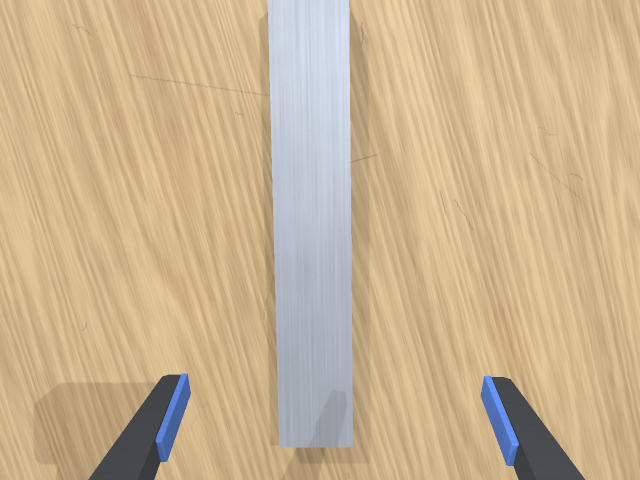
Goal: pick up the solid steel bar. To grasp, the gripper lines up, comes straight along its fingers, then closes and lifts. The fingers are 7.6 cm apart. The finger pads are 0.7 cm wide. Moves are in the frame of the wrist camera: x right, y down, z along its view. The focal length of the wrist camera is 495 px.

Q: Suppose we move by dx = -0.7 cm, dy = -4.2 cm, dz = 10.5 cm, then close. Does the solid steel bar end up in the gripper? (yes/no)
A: yes
